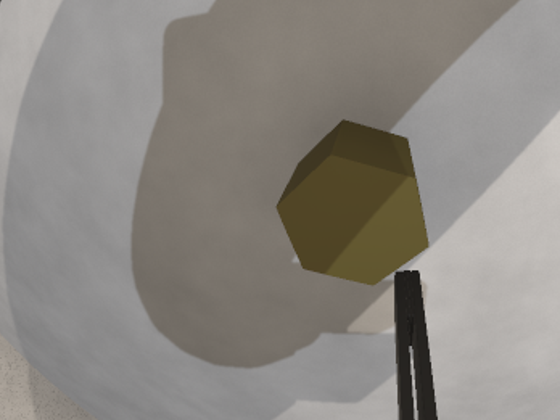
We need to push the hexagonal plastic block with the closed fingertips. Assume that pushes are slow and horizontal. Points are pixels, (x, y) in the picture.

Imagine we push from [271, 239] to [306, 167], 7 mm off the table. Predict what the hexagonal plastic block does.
It slides, and turns clockwise by about 20° (seen from above).
